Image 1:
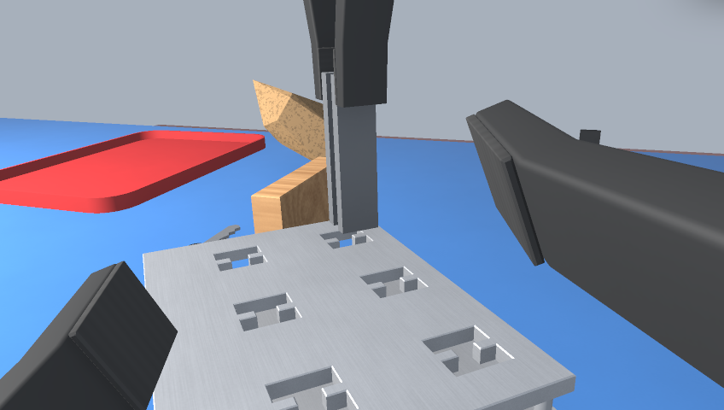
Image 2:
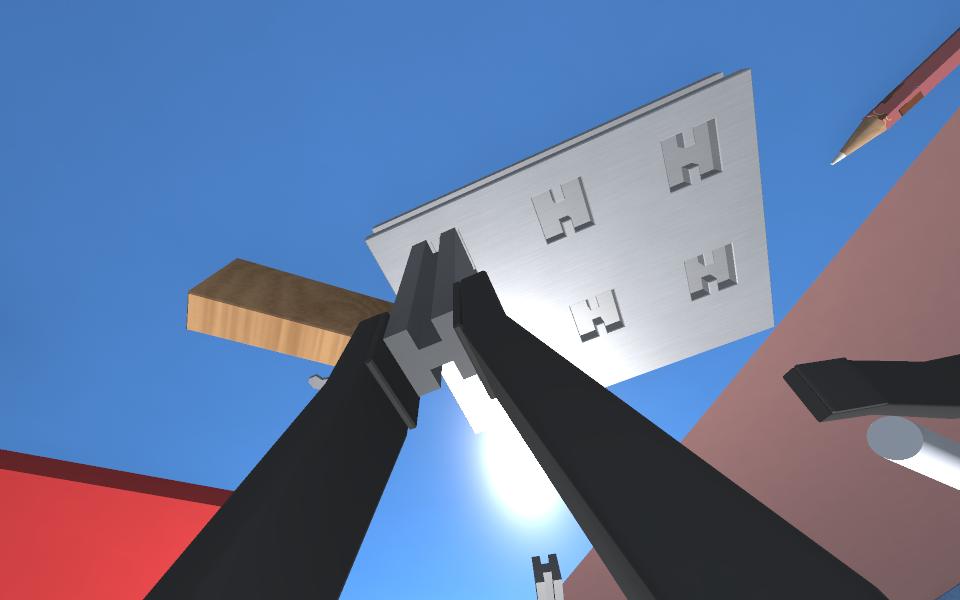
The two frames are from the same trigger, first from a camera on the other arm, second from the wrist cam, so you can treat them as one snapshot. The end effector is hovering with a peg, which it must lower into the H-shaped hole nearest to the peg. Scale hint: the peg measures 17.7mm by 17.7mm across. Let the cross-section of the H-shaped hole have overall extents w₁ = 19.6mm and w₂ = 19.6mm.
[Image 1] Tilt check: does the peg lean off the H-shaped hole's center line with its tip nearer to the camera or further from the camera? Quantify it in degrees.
0°
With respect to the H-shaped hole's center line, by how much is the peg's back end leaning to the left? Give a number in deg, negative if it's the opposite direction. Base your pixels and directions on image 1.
0
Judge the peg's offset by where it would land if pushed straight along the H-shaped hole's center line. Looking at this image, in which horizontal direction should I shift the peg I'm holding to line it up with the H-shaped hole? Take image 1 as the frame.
To the left.
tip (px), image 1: [353, 224]
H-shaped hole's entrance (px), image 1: [345, 237]
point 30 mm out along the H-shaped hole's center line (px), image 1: [343, 176]
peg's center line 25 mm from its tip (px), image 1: [351, 173]
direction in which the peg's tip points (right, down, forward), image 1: [0.03, 0.94, 0.33]
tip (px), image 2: [443, 257]
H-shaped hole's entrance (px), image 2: [445, 261]
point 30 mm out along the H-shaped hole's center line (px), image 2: [443, 291]
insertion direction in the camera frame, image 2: [-0.05, -0.44, 0.89]
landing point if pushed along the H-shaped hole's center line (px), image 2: [443, 252]
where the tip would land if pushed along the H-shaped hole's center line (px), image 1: [353, 236]
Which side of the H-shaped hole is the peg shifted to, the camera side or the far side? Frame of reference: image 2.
The camera side, 4 mm.
